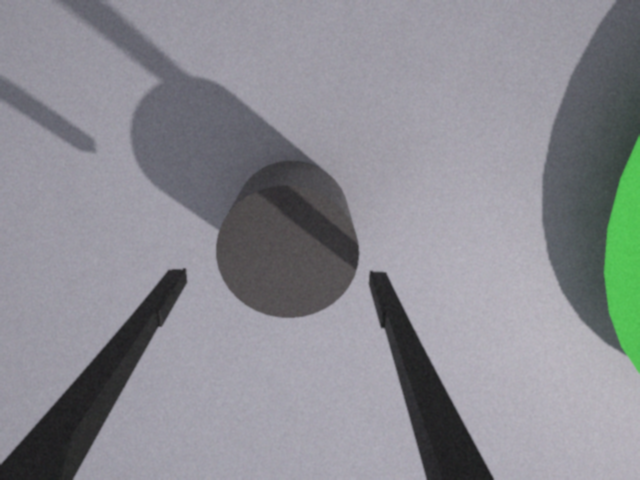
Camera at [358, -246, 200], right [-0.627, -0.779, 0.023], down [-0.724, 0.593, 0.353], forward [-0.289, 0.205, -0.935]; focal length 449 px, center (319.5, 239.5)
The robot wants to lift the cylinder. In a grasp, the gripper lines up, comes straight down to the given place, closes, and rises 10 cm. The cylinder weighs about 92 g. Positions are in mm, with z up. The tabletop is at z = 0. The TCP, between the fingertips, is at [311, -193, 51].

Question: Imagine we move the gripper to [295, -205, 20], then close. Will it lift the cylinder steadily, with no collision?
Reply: No.

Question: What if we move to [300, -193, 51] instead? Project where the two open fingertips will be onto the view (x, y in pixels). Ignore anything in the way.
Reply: [207, 295] and [385, 296]

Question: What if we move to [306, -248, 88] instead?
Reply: [314, 227] and [561, 231]

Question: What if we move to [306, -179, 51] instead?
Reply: [170, 306] and [347, 308]
